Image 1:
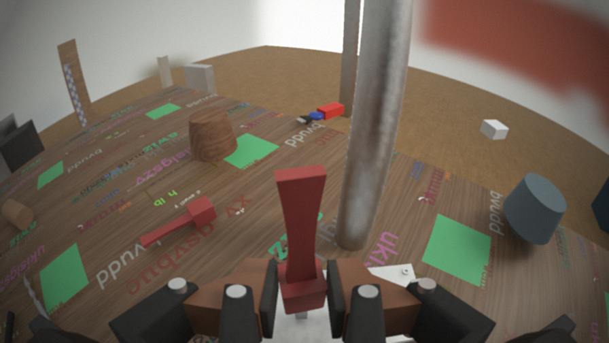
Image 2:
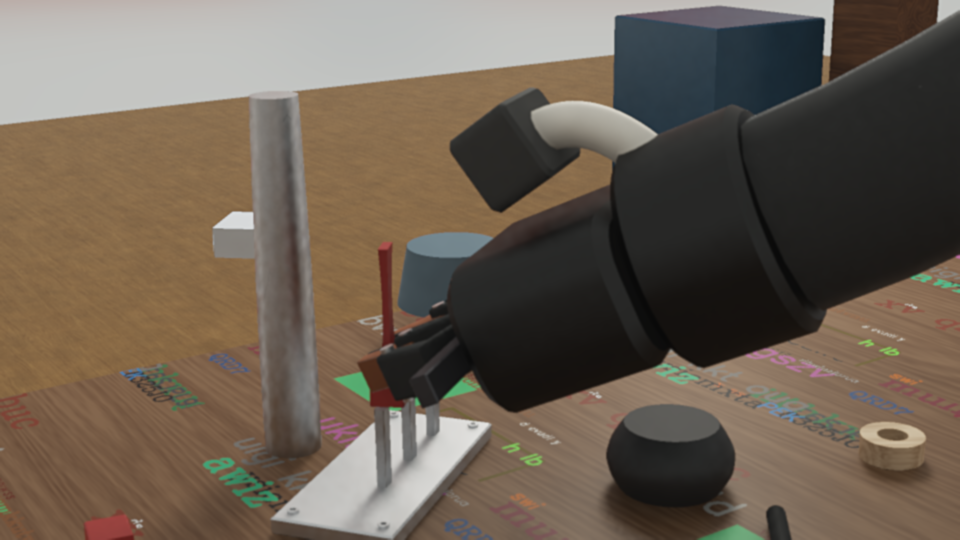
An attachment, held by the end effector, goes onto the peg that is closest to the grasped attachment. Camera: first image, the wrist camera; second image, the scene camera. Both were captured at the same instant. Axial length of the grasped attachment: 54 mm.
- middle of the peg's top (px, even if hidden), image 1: [301, 291]
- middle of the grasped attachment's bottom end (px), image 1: [301, 296]
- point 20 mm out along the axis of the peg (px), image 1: [300, 265]
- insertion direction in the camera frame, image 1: [0.00, 0.79, 0.61]
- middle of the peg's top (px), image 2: [381, 407]
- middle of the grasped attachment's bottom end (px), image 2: [390, 400]
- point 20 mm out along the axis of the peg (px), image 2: [379, 352]
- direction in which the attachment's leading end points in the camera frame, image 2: [0.01, 0.96, 0.29]
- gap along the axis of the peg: 3.1 mm
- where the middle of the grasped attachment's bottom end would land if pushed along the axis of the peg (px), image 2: [390, 408]
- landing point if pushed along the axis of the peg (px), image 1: [301, 300]
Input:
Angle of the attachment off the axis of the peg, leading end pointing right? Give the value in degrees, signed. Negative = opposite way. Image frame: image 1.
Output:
0
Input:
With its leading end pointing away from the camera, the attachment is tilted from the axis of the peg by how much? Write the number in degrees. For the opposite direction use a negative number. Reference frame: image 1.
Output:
0
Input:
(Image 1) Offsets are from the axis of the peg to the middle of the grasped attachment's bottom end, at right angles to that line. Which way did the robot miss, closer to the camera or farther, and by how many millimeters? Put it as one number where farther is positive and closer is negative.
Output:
-3.3 mm
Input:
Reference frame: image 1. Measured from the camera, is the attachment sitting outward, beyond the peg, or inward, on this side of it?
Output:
Inward
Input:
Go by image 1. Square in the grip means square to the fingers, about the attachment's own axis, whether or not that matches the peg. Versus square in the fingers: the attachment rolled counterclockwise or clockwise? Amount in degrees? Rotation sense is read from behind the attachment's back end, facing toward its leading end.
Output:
12 degrees counterclockwise
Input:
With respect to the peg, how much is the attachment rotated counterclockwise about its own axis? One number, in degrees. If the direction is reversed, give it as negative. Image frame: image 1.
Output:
12
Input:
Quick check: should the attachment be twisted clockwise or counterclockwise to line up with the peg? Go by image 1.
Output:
clockwise
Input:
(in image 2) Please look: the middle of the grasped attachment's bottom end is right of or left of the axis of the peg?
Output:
right
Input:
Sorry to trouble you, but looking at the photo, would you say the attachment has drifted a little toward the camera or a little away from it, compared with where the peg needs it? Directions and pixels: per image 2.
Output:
toward
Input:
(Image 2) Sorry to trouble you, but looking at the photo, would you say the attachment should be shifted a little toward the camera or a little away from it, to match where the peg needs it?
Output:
away
